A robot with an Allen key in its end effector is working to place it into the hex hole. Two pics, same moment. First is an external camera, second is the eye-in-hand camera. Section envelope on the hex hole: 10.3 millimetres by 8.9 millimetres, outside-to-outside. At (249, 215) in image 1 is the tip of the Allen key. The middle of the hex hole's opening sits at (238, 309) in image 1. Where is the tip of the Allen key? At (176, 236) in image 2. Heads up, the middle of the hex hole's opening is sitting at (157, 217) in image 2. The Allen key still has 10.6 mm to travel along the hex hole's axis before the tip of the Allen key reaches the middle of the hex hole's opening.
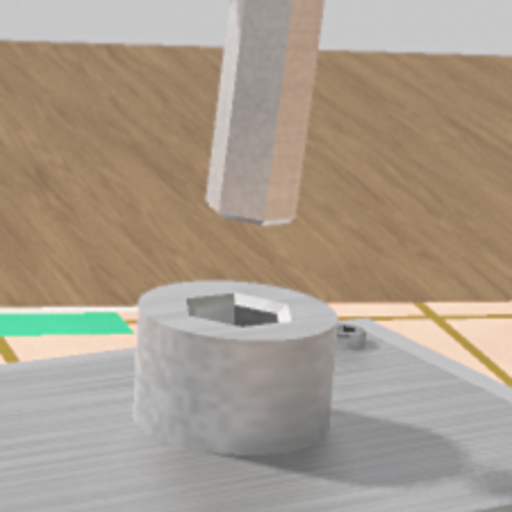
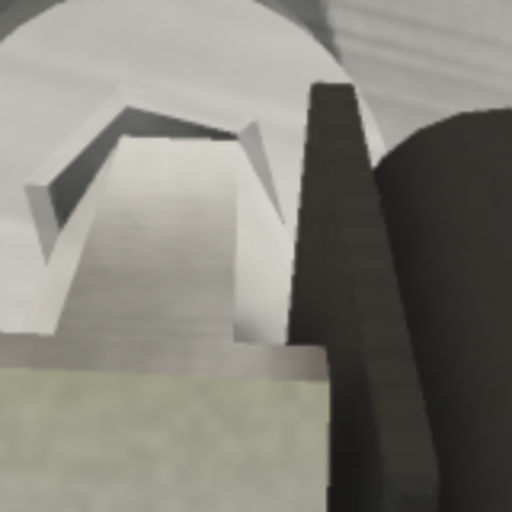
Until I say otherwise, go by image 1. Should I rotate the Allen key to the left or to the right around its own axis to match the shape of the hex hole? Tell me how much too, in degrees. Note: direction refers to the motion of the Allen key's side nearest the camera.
13° left

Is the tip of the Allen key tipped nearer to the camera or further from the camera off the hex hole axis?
Nearer

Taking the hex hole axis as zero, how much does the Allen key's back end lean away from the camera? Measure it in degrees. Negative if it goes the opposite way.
2

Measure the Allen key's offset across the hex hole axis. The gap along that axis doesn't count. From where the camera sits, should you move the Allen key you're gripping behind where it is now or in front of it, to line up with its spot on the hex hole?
Behind

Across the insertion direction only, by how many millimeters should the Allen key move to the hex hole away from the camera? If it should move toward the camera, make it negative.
+1 mm

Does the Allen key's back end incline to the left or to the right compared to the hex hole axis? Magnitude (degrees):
4° right

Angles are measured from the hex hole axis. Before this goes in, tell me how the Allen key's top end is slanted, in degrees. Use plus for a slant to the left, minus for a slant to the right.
-4°
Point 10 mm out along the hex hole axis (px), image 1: (244, 218)
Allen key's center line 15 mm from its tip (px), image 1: (268, 72)
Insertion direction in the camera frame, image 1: [-0.11, 0.90, 0.41]
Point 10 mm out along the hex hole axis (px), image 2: (168, 257)
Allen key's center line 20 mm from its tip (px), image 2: (163, 323)
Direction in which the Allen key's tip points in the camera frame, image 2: [0.10, -0.12, 0.99]
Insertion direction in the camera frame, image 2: [0.03, -0.14, 0.99]
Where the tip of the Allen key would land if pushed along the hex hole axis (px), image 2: (164, 195)
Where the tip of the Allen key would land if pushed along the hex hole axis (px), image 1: (243, 312)
